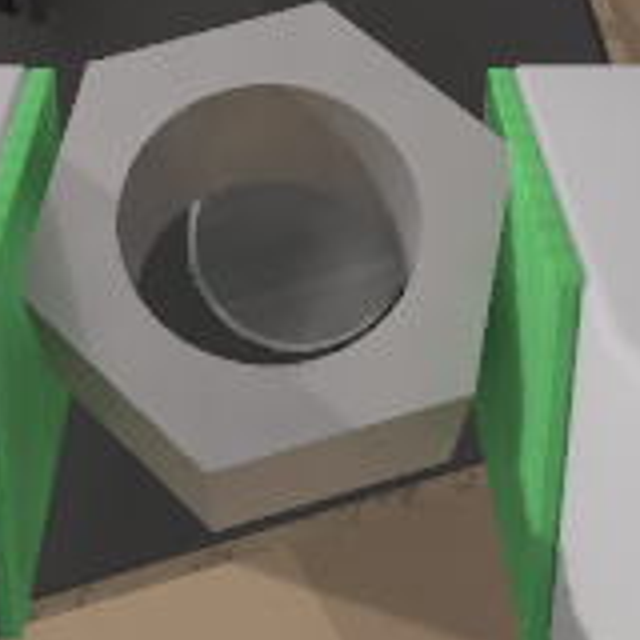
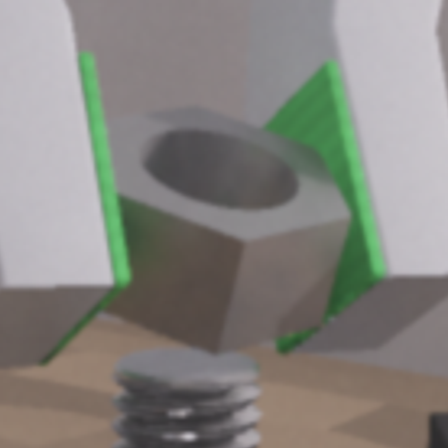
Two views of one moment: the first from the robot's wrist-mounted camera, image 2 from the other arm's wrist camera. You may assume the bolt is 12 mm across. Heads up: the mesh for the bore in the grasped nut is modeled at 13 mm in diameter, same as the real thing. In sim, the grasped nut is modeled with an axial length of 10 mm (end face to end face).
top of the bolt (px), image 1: [299, 237]
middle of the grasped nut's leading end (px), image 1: [269, 303]
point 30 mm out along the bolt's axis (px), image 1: [352, 225]
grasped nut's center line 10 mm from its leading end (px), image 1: [269, 219]
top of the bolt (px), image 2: [187, 362]
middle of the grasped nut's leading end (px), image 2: [191, 280]
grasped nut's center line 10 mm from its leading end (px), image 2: [219, 170]
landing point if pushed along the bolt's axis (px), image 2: [190, 352]
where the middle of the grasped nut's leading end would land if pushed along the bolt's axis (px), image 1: [264, 300]
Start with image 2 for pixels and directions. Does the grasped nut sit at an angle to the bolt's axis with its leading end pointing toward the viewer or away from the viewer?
away
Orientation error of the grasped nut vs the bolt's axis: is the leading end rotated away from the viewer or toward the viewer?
away
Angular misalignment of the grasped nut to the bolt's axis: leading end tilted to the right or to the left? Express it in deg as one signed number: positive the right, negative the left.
-11
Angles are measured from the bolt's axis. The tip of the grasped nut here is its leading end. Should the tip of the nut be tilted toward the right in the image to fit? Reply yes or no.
yes
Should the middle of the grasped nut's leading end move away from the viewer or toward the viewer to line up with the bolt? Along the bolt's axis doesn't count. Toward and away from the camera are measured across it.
toward
